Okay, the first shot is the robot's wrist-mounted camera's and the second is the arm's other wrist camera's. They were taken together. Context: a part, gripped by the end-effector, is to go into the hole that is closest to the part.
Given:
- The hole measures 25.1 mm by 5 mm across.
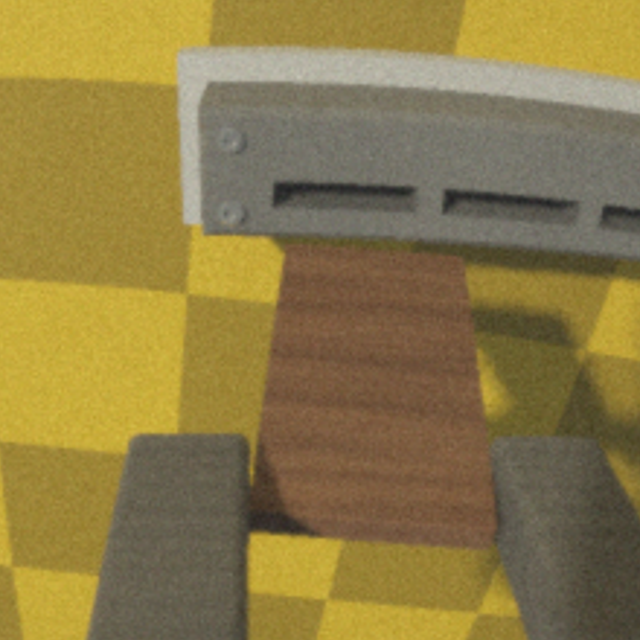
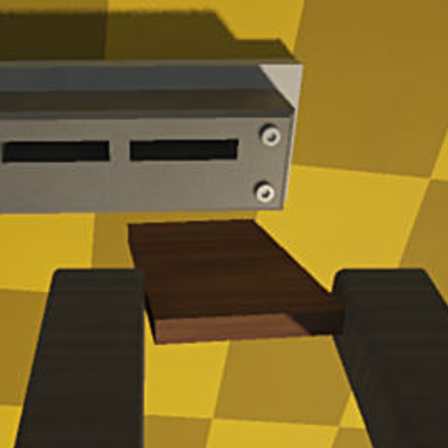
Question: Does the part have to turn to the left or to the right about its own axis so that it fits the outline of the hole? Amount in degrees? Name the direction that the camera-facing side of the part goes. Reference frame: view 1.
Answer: 0.0 degrees
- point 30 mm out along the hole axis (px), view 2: [196, 198]
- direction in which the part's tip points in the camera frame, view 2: [-0.10, -0.41, 0.91]
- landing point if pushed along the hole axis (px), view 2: [177, 167]
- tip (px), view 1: [373, 259]
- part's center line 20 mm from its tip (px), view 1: [373, 354]
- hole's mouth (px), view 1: [345, 196]
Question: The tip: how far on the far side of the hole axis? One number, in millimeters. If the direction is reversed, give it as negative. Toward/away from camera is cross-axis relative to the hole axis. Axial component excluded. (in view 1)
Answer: -4
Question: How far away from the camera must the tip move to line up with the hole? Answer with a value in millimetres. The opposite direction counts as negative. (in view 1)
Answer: 4
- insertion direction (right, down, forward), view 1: [0.03, -0.68, 0.74]
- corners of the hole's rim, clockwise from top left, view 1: [272, 181], [418, 187], [416, 213], [272, 208]
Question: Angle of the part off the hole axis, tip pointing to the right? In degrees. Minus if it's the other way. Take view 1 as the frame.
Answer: 6.1
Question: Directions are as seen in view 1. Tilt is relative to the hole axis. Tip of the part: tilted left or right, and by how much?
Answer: Right by 6.1°
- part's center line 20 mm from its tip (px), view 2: [210, 262]
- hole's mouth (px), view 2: [184, 150]
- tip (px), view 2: [190, 230]
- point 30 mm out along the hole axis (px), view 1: [358, 269]
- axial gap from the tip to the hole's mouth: 35 mm
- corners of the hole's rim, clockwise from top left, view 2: [129, 140], [239, 138], [237, 160], [129, 161]
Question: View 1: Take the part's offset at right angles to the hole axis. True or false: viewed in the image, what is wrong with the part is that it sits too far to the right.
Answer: True
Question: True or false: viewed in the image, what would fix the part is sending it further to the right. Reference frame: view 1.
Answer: False
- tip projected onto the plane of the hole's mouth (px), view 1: [355, 175]
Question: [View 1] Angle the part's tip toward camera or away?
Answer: away
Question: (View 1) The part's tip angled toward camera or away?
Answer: toward
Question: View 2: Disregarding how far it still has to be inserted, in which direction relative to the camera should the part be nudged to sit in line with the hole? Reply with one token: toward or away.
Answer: toward
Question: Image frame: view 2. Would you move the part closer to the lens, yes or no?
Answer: Yes
